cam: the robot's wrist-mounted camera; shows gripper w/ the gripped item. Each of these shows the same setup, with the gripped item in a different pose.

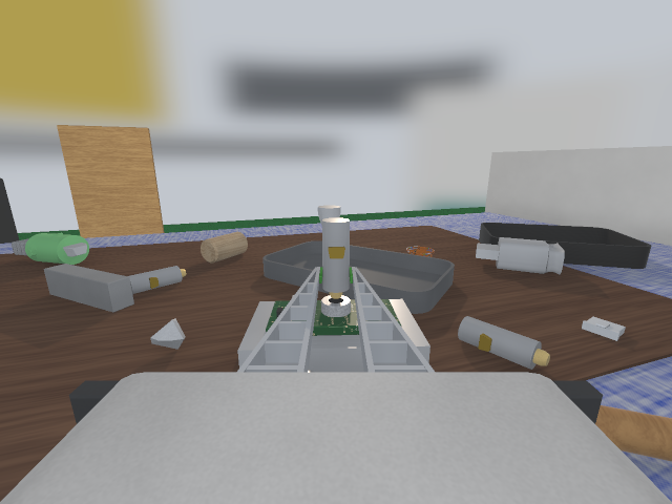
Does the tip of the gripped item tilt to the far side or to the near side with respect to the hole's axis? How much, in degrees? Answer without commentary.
0.0°
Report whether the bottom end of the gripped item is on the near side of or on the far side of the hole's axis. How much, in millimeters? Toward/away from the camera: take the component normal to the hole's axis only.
0 mm
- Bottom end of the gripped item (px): (336, 296)
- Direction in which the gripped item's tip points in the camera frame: [0.00, 0.96, 0.27]

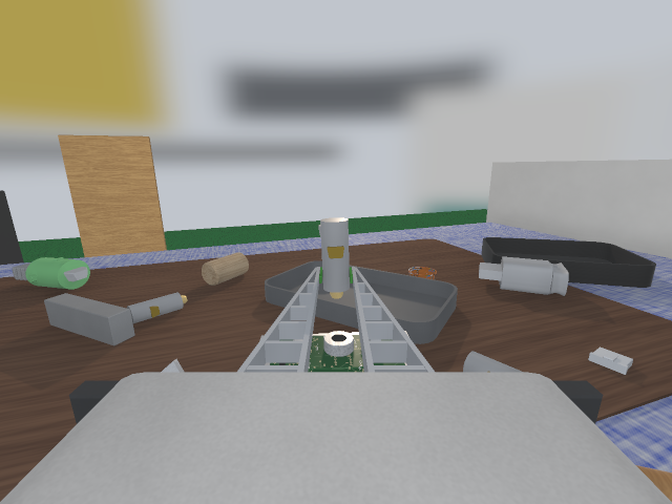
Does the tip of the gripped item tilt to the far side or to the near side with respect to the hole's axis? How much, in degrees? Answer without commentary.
Near side, 0.3°
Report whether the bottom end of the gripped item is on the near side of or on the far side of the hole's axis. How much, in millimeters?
Far side, 8 mm
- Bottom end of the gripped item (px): (336, 296)
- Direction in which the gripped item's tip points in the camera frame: [0.03, 0.97, 0.25]

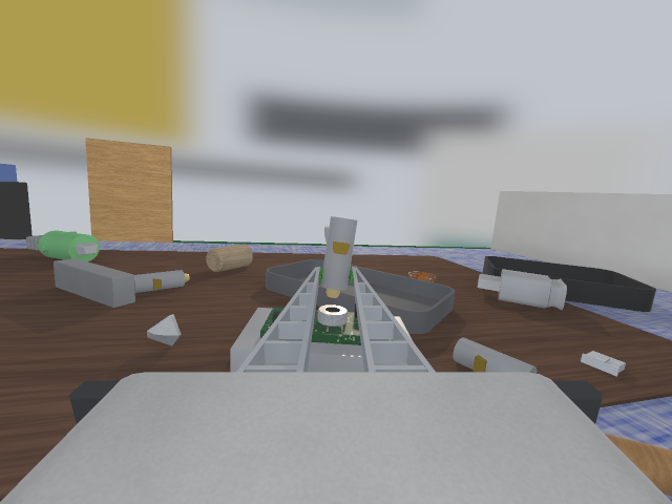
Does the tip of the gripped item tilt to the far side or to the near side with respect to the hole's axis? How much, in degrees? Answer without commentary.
Near side, 5.4°
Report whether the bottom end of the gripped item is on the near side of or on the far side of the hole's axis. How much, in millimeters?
Near side, 3 mm
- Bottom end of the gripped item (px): (332, 296)
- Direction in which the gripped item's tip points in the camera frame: [-0.15, 0.99, 0.08]

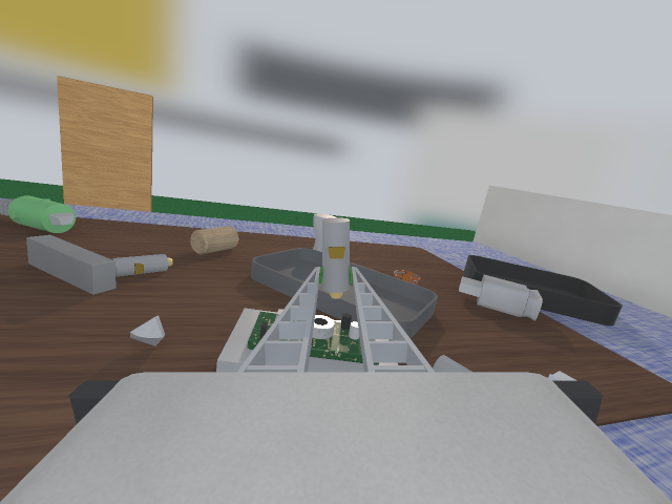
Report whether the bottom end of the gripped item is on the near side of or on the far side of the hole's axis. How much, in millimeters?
Far side, 1 mm
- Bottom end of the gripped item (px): (336, 296)
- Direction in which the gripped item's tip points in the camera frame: [0.00, 0.96, 0.27]

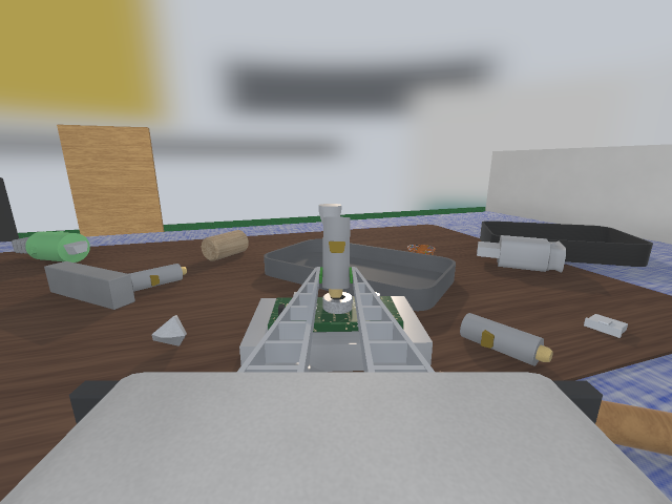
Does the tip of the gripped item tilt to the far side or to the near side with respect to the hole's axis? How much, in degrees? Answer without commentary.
Near side, 12.6°
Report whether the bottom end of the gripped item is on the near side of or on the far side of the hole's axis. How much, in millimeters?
Near side, 3 mm
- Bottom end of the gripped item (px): (335, 296)
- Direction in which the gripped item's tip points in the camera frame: [-0.02, 1.00, 0.05]

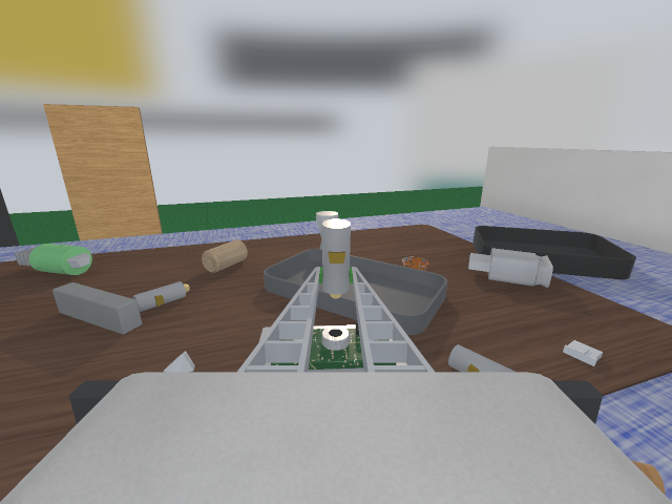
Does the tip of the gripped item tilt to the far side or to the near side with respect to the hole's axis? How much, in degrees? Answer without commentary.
Far side, 5.2°
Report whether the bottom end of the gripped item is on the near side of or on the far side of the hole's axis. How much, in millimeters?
Near side, 3 mm
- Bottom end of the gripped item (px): (335, 295)
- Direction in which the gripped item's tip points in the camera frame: [-0.01, 0.91, 0.42]
